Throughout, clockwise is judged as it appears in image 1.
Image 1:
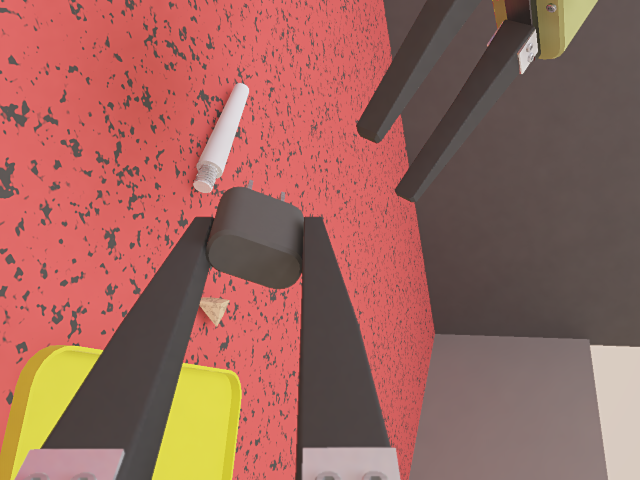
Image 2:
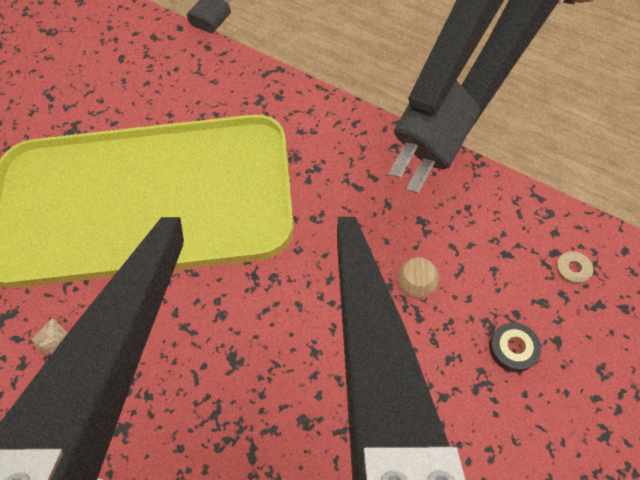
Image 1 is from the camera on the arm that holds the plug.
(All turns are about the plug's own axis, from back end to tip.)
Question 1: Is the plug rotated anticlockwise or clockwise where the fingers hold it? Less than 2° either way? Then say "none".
Clockwise
